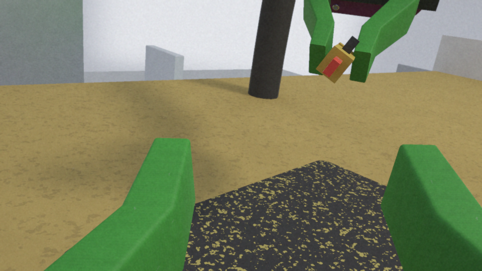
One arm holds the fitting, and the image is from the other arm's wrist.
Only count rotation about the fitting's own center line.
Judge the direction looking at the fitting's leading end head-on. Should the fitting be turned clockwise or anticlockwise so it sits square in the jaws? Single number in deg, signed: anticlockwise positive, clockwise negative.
28
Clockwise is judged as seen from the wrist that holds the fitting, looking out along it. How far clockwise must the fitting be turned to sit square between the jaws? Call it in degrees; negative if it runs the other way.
28
